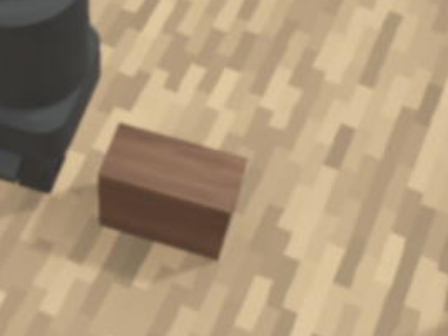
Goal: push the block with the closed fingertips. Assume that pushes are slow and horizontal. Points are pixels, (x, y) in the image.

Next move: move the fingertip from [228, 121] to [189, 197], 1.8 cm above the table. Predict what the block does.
It slides, and turns clockwise by about 15° (seen from above).

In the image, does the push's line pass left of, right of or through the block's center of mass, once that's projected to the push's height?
Right of it

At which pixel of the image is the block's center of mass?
[170, 193]
